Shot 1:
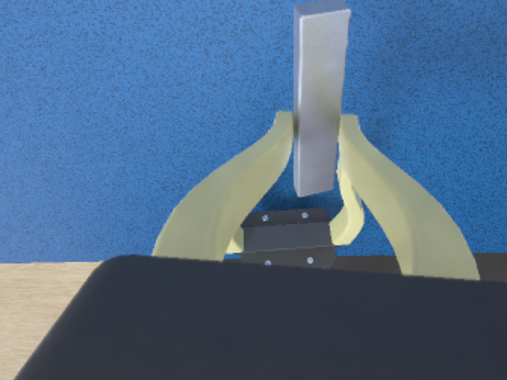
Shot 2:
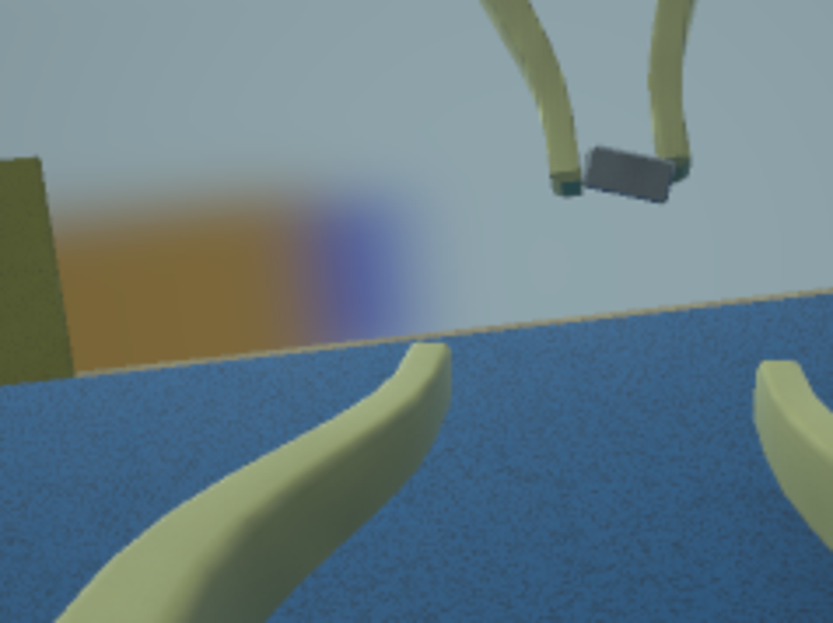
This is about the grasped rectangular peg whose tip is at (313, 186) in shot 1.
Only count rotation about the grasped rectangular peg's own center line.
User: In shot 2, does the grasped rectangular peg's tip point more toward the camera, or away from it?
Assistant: toward

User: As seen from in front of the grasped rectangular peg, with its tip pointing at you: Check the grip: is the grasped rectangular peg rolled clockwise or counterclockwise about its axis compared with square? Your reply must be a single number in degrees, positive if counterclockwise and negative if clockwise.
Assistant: -20

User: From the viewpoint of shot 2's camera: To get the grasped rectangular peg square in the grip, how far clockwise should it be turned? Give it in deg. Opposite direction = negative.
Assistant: -20
